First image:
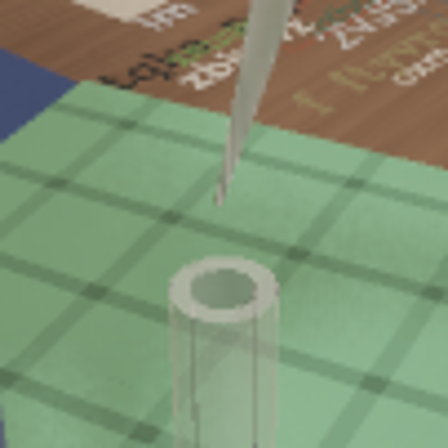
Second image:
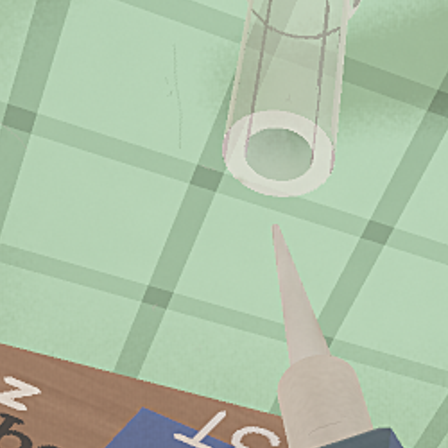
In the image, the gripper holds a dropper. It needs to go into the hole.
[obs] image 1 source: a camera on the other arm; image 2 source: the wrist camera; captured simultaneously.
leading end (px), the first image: [218, 202]
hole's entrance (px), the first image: [223, 288]
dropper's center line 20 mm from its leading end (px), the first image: [249, 90]
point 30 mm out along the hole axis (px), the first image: [220, 95]
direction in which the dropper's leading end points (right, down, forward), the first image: [-0.13, 0.74, 0.66]
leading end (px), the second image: [275, 227]
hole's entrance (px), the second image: [278, 154]
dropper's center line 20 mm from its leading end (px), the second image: [296, 305]
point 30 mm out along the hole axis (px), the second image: [257, 308]
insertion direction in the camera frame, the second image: [-0.07, -0.70, 0.71]
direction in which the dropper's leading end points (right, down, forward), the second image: [-0.30, -0.51, 0.81]
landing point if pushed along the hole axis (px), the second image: [284, 157]
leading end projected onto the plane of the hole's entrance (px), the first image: [220, 292]
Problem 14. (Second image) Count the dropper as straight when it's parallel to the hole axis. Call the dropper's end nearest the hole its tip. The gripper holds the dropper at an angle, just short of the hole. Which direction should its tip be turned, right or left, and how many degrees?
Right, 10 degrees
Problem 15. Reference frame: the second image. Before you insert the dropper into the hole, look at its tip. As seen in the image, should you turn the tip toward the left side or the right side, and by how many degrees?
The right side, 10 degrees
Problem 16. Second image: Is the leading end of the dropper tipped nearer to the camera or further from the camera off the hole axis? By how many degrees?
15° further
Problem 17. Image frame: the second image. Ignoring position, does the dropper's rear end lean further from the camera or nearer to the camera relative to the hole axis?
nearer
